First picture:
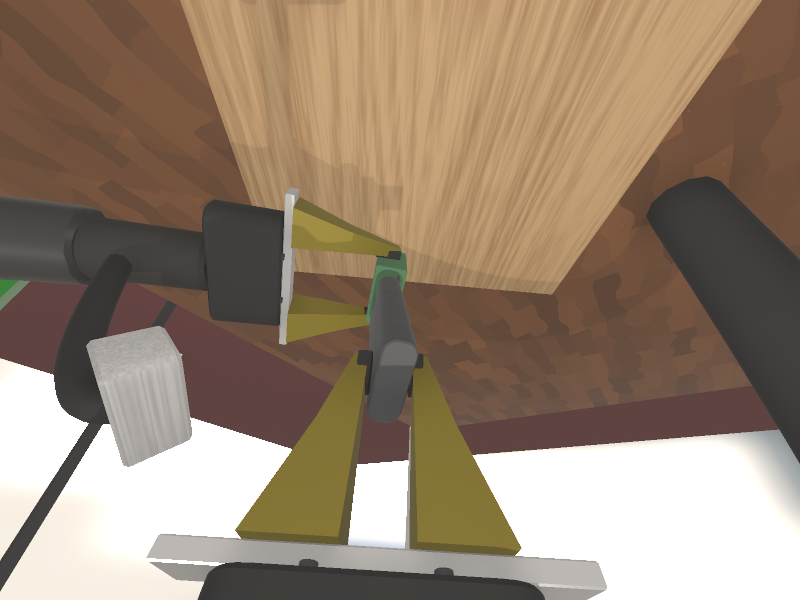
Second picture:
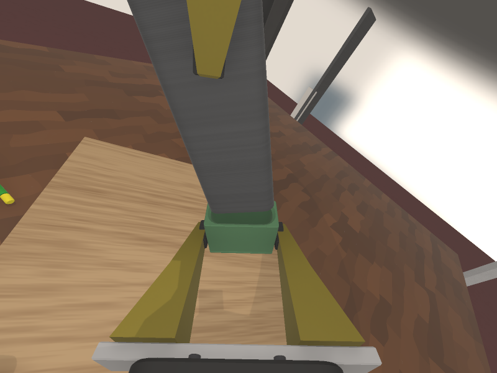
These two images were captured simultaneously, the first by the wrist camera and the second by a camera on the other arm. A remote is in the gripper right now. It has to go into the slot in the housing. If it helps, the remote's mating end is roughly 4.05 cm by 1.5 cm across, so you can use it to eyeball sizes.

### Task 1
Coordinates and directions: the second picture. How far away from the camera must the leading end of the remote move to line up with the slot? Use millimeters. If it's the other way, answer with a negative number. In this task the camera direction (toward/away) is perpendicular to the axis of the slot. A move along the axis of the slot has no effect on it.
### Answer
0.3

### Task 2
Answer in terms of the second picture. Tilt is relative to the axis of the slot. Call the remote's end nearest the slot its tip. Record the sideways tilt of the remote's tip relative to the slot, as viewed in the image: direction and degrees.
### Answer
Right, 9°

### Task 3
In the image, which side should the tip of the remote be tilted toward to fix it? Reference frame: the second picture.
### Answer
Left

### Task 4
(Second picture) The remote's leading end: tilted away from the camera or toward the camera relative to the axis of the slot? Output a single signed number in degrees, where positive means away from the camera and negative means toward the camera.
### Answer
-2

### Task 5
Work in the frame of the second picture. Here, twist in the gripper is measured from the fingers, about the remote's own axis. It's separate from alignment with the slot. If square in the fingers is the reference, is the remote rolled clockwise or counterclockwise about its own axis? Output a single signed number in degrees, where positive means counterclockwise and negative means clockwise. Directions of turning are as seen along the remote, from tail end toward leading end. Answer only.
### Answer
-11
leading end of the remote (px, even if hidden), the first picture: (384,303)
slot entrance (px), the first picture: (385,298)
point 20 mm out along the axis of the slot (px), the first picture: (384,311)
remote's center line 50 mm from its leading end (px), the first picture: (387,334)
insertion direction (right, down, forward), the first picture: [0.01, -0.48, 0.88]
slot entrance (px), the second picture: (241,212)
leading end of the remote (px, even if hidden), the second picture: (241,204)
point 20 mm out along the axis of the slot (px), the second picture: (242,191)
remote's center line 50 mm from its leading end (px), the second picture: (225,131)
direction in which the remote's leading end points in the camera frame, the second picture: [0.14, 0.72, 0.68]
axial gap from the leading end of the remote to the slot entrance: 8.8 mm
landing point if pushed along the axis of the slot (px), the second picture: (241,212)
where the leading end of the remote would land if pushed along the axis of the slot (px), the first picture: (385,297)
